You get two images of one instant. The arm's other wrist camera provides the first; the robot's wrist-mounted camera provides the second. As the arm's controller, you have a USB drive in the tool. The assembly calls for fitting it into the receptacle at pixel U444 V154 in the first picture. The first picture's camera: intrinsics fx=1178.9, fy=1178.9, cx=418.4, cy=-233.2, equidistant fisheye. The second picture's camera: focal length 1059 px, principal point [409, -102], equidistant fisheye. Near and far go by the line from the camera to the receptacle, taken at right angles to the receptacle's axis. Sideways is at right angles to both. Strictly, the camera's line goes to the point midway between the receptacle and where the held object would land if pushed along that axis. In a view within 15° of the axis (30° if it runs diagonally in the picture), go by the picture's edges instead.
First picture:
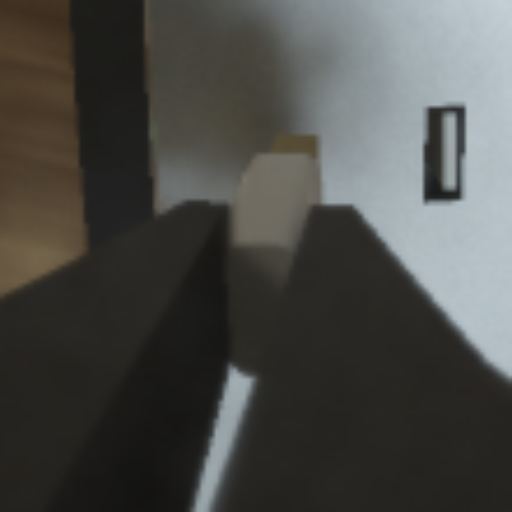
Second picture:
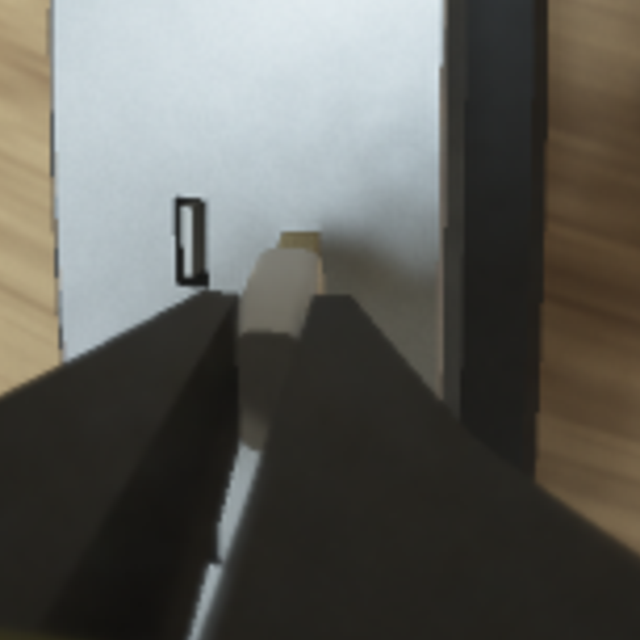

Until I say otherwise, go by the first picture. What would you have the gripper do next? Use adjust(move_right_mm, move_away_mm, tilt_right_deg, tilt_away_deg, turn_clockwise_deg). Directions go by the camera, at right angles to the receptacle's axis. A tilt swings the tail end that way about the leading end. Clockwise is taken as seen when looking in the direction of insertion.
adjust(15.9, 8.3, 11, 9, 0)
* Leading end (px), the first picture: [299, 185]
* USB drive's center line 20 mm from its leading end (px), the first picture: [277, 260]
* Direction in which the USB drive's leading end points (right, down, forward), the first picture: [0.00, 0.00, 1.00]
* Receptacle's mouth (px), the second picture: [191, 243]
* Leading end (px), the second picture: [302, 278]
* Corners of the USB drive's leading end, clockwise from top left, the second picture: [282, 230], [320, 231], [322, 324], [284, 323]
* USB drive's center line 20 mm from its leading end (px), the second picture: [283, 345]
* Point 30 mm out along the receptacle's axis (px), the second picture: [71, 307]
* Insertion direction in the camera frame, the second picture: [0.24, 0.06, 0.97]
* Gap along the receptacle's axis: 7.2 mm
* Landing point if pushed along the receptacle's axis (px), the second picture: [321, 262]
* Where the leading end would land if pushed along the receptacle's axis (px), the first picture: [289, 160]
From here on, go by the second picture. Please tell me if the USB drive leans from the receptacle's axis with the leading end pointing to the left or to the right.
Left
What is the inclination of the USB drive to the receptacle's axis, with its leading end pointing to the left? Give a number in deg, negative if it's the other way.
14
